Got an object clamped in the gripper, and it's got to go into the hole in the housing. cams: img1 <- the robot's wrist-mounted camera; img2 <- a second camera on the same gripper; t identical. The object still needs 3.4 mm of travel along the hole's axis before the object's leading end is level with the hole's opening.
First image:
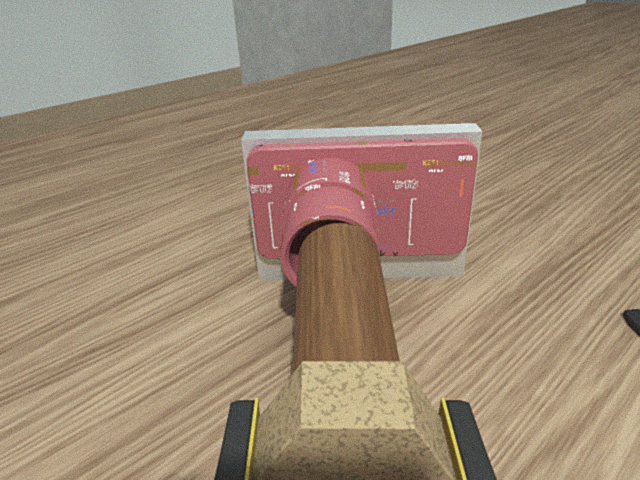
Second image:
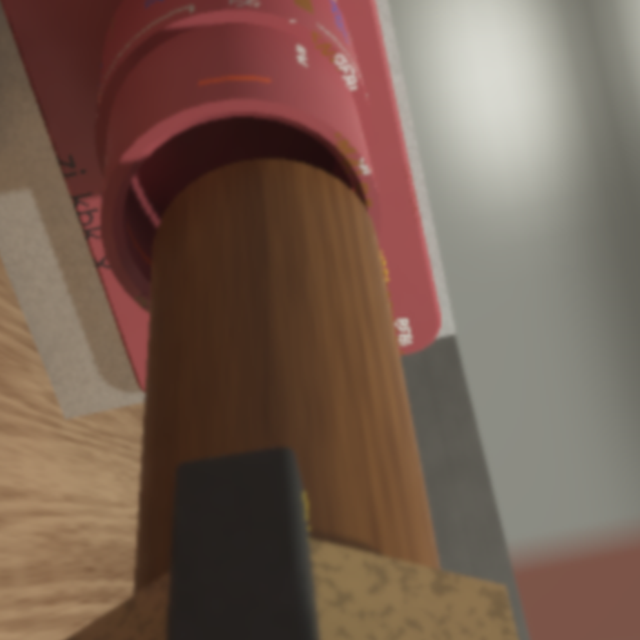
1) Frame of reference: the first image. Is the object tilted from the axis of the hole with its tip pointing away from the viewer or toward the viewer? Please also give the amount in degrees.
Toward, 1°
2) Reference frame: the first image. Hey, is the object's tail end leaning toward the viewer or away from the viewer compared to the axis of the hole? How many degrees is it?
Away, 1°
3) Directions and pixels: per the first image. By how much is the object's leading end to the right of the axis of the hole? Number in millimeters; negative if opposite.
3.5
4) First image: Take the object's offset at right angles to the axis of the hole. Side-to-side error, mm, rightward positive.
3.5 mm
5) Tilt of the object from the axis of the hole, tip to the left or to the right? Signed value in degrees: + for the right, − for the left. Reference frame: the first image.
-1
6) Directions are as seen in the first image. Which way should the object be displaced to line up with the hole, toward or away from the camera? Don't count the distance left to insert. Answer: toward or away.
away
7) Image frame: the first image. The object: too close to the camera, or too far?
Too close
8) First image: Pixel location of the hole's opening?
(329, 258)
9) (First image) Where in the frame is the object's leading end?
(338, 257)
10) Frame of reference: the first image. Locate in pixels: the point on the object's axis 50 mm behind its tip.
(345, 350)
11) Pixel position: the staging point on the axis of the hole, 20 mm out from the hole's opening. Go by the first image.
(329, 288)
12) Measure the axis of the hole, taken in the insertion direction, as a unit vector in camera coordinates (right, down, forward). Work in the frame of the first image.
[0.03, -0.51, 0.86]
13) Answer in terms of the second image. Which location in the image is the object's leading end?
(265, 256)
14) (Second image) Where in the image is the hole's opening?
(240, 226)
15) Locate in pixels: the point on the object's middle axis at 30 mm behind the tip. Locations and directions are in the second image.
(274, 396)
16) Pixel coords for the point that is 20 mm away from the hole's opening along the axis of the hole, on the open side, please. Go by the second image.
(246, 307)
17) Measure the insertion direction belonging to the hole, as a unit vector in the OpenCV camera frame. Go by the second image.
[-0.02, -0.51, 0.86]
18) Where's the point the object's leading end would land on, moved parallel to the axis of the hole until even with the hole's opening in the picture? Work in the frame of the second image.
(263, 243)
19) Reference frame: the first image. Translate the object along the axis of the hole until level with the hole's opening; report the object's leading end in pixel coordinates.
(338, 253)
